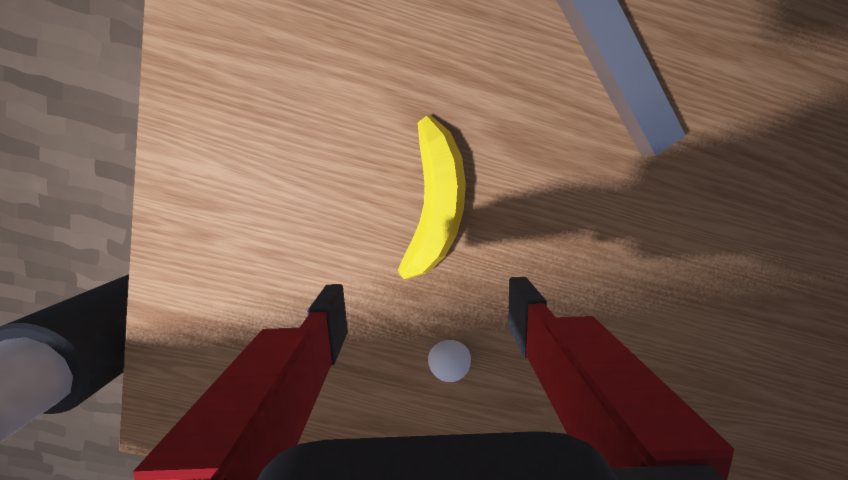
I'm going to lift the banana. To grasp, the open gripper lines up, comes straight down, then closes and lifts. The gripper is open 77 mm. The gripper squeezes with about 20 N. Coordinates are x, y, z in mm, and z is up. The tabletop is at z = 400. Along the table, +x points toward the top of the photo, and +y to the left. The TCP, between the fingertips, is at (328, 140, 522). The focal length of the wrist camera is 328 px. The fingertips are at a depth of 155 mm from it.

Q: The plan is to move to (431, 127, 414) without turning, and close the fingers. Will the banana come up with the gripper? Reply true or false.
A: false

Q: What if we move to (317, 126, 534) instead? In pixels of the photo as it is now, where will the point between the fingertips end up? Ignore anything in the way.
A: (460, 341)

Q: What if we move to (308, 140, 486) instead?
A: (425, 309)

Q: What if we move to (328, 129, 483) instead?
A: (444, 276)

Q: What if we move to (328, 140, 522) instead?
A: (427, 306)

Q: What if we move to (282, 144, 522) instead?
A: (419, 388)

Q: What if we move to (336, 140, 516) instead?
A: (426, 285)

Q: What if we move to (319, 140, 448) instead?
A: (425, 270)

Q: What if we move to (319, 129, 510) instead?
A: (448, 310)
